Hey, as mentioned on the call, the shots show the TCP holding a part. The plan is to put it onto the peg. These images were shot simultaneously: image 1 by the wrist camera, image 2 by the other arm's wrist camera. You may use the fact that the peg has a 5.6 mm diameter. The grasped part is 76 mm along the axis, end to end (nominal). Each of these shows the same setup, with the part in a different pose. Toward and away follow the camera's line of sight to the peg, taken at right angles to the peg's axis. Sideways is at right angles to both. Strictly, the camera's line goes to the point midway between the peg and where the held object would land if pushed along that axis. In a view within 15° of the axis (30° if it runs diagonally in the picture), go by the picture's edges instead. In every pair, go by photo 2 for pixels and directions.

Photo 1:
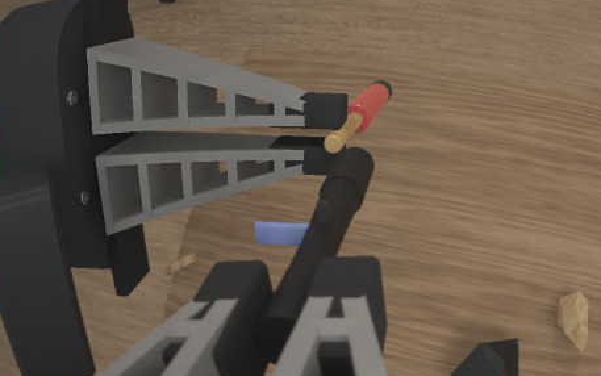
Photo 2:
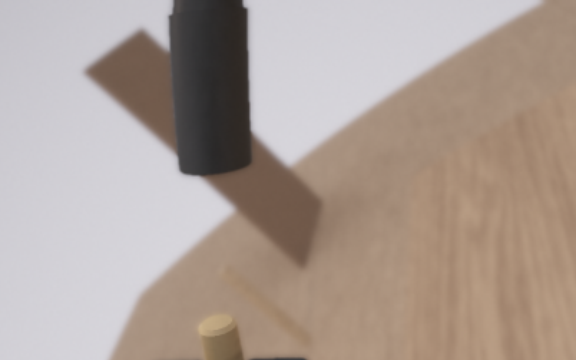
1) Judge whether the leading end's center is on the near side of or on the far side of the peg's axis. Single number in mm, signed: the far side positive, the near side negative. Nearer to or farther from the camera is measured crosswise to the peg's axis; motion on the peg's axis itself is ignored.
10

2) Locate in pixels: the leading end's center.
(215, 166)

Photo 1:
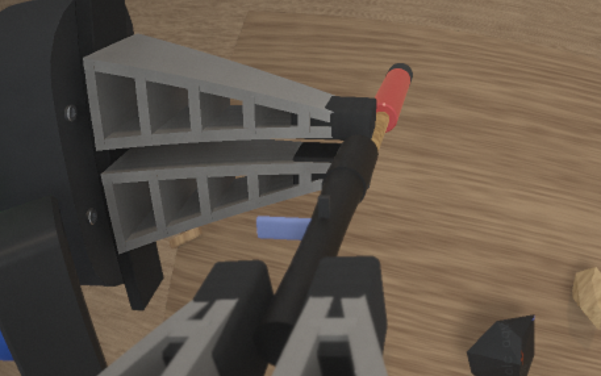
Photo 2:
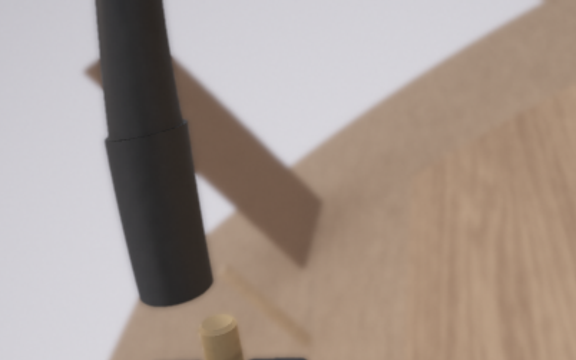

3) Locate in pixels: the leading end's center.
(176, 289)

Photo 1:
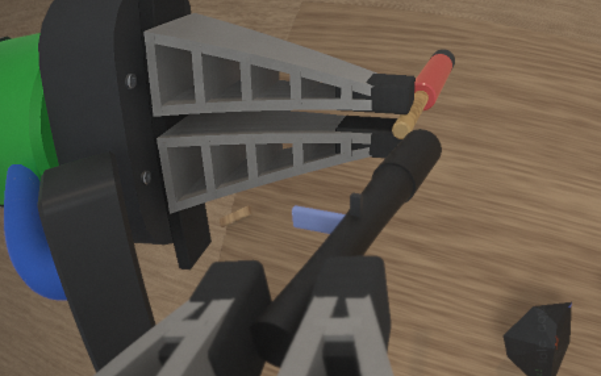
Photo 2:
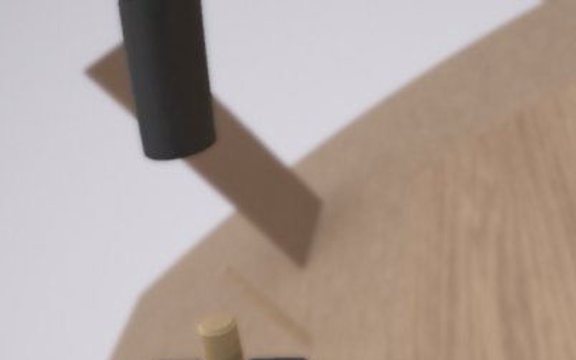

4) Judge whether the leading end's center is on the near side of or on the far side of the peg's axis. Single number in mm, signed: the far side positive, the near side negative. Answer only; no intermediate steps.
11

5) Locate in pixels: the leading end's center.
(180, 146)

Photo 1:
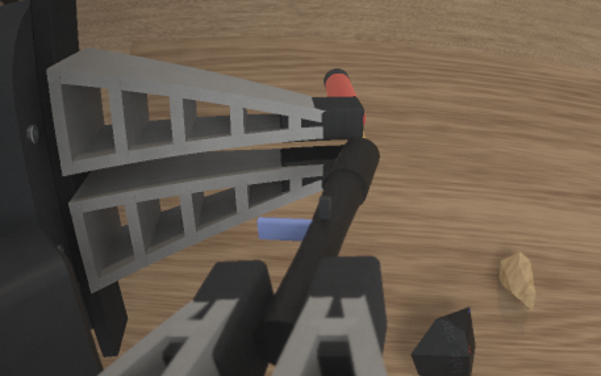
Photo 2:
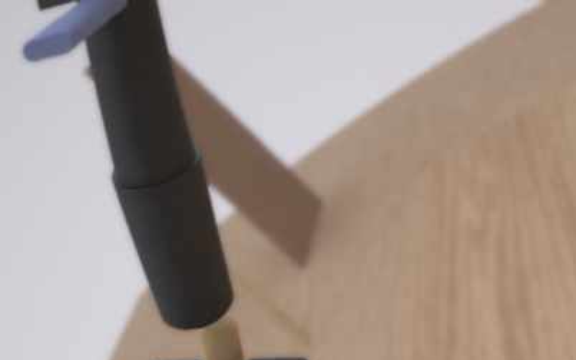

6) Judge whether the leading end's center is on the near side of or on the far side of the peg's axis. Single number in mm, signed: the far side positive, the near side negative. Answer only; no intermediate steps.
0

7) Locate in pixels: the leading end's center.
(197, 303)

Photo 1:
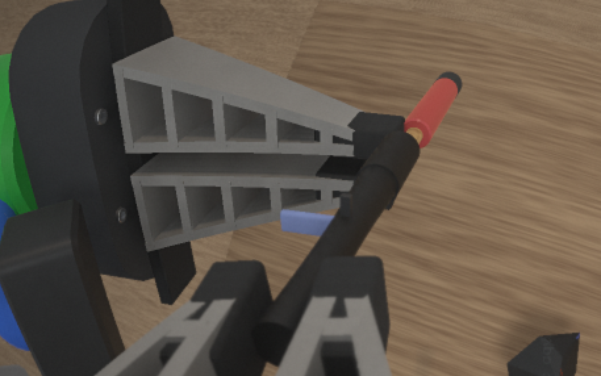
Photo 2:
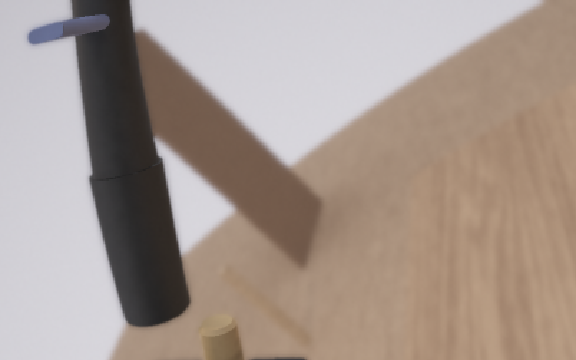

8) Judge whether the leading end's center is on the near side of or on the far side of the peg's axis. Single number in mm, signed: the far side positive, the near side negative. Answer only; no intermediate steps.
8

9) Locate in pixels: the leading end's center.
(157, 310)
